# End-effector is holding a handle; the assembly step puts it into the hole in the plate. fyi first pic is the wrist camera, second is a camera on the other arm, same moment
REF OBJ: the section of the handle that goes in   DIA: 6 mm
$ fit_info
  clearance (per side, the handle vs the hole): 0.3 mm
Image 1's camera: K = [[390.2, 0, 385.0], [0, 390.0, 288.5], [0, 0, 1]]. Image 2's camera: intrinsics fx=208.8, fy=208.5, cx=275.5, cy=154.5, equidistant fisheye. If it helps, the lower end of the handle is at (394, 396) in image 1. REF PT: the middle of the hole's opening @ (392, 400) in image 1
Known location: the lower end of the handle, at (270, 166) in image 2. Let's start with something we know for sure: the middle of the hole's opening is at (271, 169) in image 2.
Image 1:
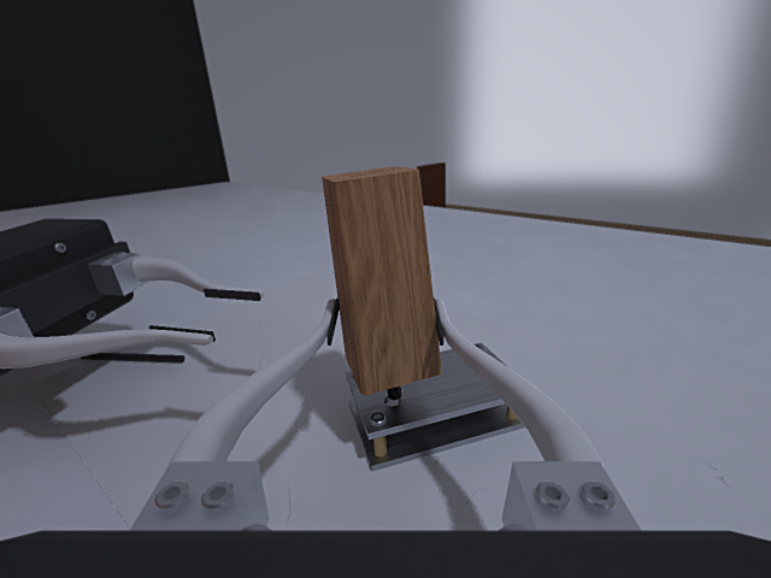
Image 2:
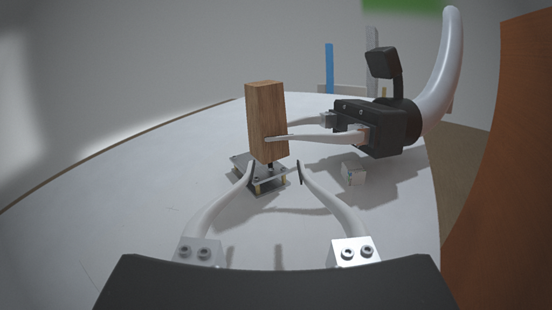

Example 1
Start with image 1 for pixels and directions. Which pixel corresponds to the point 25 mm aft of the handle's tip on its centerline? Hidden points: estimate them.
(388, 344)
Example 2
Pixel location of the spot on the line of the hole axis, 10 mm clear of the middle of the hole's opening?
(390, 380)
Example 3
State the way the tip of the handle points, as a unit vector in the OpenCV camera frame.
[0.11, 0.92, 0.37]
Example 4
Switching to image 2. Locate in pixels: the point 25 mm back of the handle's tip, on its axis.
(268, 146)
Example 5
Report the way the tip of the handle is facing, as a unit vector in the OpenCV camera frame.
[0.07, 0.87, 0.49]
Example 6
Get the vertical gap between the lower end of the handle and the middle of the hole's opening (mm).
2
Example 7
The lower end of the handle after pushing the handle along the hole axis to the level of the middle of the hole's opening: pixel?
(270, 168)
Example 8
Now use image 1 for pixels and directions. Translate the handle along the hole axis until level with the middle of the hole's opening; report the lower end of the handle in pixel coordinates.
(395, 400)
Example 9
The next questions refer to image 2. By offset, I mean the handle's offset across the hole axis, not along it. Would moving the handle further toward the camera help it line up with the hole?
Yes
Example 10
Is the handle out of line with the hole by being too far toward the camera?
No
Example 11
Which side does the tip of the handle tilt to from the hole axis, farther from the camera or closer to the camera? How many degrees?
3 degrees farther
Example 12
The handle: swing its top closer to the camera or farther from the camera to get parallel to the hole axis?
Farther
